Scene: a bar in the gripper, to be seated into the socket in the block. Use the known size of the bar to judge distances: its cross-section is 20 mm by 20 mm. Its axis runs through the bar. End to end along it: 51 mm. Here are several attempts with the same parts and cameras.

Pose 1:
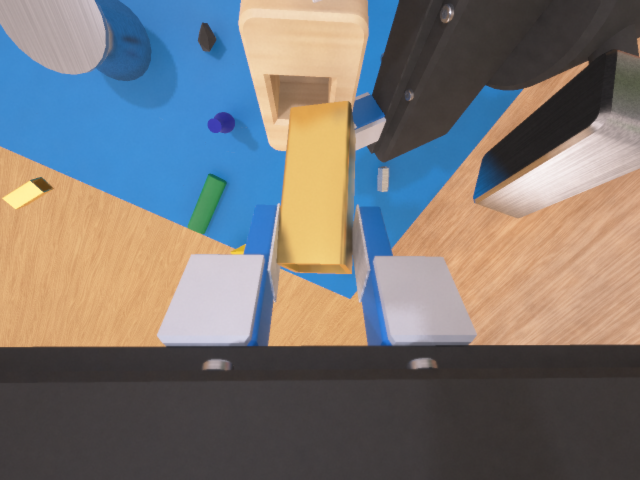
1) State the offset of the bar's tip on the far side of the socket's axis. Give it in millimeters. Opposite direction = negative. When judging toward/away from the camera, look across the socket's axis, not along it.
-2.2
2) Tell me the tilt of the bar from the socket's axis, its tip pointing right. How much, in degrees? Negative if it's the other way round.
2
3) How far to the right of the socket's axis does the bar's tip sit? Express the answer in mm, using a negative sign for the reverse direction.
8.6
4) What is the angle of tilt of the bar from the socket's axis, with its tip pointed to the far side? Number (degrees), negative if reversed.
0
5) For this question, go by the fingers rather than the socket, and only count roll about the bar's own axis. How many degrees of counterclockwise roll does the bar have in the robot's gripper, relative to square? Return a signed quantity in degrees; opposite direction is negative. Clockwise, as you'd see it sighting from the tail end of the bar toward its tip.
15
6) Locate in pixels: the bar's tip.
(325, 125)
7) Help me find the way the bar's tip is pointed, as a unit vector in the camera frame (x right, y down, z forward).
[0.06, -0.97, 0.23]

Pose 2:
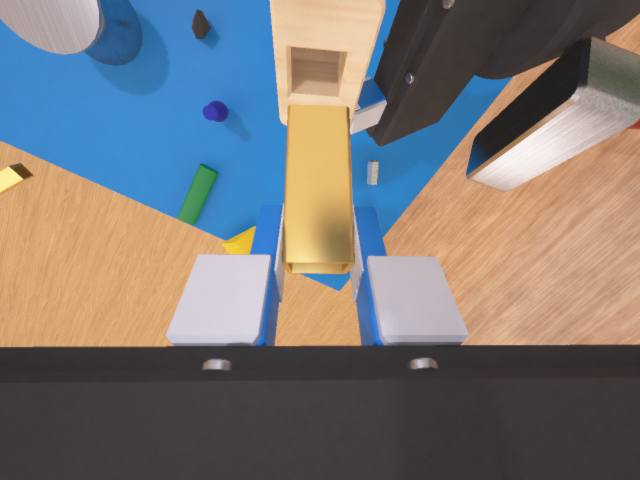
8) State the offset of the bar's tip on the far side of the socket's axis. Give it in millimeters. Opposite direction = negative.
-4.9
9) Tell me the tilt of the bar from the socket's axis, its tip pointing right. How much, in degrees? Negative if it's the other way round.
0
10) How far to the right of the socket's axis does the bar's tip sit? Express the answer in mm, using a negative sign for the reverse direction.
0.5
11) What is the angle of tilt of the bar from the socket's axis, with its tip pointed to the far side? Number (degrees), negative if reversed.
2
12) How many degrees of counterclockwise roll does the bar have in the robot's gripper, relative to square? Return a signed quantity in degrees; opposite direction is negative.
0
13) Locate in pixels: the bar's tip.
(318, 127)
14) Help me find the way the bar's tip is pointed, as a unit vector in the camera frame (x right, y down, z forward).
[0.00, -0.97, 0.26]

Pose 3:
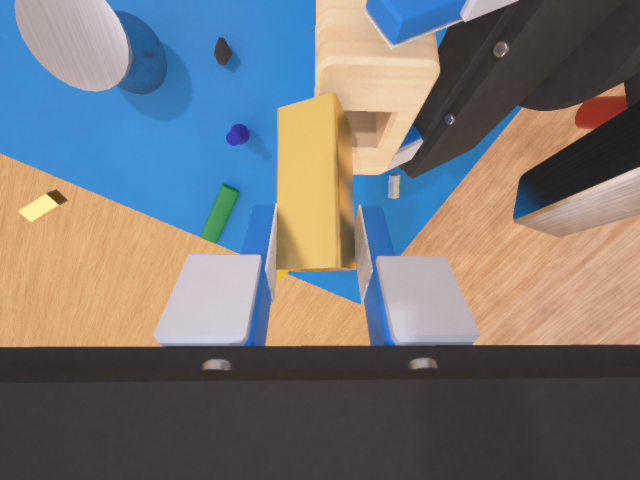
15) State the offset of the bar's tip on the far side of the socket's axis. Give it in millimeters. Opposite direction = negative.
-11.3
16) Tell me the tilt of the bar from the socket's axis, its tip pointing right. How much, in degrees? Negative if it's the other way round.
-1
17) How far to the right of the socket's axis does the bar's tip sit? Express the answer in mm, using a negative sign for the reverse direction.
-14.6
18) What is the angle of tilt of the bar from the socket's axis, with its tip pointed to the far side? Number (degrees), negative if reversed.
-6
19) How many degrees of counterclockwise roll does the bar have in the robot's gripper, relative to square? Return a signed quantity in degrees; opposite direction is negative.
23
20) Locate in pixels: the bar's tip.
(316, 119)
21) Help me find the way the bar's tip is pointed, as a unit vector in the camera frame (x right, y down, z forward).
[-0.02, -0.99, 0.14]

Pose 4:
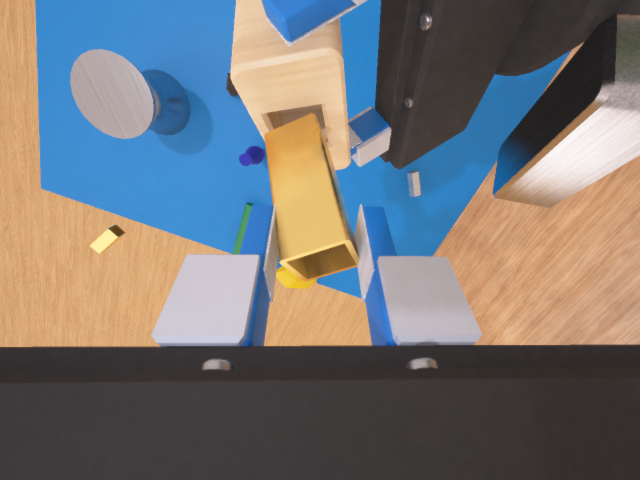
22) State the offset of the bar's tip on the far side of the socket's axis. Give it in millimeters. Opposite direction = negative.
-2.1
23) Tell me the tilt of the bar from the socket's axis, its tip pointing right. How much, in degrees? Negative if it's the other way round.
-8
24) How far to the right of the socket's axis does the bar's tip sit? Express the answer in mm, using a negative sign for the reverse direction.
-0.5
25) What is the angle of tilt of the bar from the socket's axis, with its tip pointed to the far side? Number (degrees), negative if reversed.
12
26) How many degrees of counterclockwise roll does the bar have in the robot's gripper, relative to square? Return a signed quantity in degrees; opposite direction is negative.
20
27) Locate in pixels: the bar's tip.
(298, 144)
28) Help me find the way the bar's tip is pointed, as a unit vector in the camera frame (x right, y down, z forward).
[-0.18, -0.87, 0.46]

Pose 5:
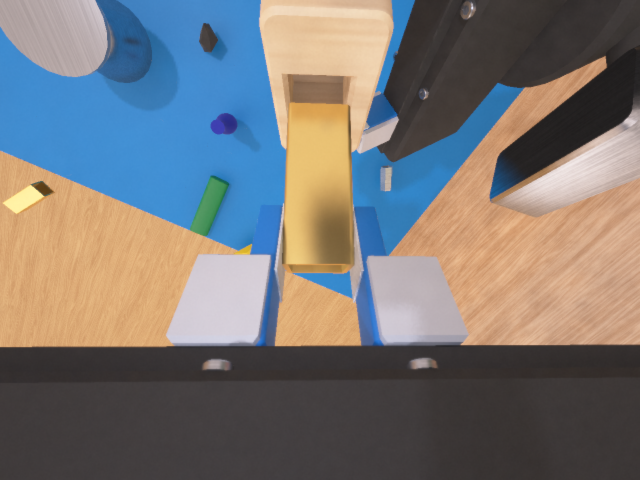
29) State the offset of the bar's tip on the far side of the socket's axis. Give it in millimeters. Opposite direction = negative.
0.0
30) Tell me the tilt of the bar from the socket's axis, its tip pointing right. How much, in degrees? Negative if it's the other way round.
0
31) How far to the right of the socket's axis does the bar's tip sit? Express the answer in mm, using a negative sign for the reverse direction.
0.0
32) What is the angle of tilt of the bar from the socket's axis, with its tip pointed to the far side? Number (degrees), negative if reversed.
0
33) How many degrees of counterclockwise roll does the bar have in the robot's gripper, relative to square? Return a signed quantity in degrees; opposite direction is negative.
0
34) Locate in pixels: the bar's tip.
(318, 125)
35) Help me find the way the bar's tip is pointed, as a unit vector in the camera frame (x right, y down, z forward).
[0.00, -0.97, 0.23]
